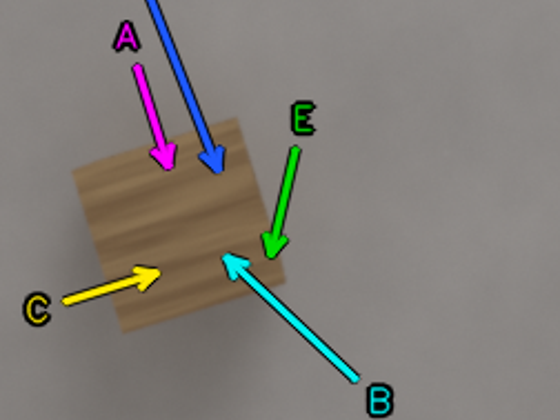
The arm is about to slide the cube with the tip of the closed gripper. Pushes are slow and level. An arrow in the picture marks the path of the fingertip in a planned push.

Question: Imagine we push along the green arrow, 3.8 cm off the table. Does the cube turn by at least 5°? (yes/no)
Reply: yes
